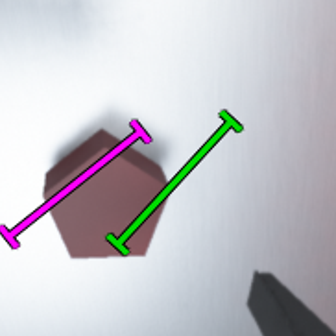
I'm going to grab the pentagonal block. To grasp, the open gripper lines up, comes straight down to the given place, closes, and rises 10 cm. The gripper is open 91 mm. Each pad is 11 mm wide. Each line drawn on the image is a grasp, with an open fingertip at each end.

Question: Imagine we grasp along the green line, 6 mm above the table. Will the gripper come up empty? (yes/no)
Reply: yes
